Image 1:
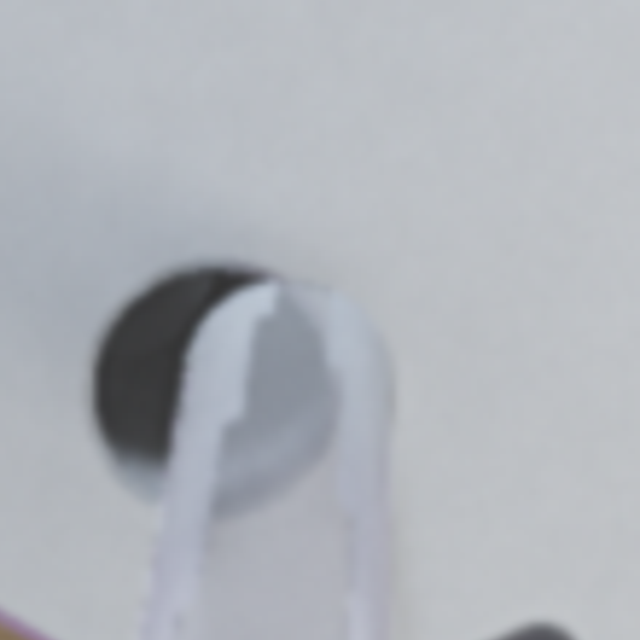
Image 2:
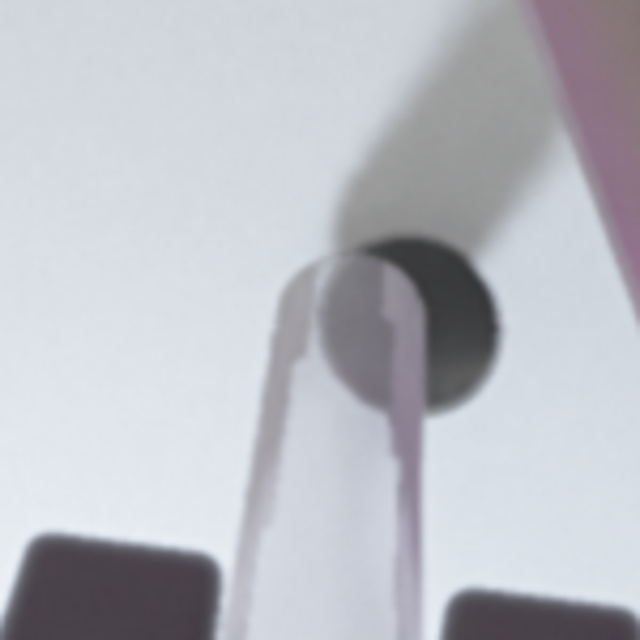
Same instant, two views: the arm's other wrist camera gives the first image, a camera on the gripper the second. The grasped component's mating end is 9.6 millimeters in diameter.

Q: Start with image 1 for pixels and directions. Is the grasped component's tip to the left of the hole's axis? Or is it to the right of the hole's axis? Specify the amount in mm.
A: 3 mm right

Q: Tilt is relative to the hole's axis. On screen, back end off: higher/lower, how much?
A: Lower, 6°

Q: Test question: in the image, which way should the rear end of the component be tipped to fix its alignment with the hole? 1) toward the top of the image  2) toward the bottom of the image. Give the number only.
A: 1

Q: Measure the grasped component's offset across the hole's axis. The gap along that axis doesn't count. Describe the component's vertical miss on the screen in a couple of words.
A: Too far up

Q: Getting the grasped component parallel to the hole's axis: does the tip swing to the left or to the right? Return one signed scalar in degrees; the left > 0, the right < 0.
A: +10

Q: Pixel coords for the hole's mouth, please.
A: (213, 390)

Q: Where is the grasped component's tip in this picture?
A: (290, 378)

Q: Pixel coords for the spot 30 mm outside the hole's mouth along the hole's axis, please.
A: (316, 531)

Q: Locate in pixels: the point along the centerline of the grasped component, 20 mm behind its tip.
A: (277, 515)

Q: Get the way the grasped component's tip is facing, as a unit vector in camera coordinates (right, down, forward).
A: [0.04, -0.41, 0.91]

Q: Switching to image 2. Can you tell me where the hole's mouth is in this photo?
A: (409, 327)

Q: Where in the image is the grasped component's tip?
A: (349, 323)

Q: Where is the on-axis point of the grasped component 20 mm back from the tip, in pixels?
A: (340, 427)

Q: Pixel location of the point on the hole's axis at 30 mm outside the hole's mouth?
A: (294, 473)

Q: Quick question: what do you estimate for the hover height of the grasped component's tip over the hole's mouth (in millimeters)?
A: 3

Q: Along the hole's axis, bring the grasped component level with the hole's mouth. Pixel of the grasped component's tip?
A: (361, 309)

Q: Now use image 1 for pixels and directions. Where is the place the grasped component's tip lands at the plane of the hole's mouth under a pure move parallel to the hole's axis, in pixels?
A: (280, 365)

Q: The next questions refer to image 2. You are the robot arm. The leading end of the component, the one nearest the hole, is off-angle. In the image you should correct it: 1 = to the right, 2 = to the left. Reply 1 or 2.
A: 1
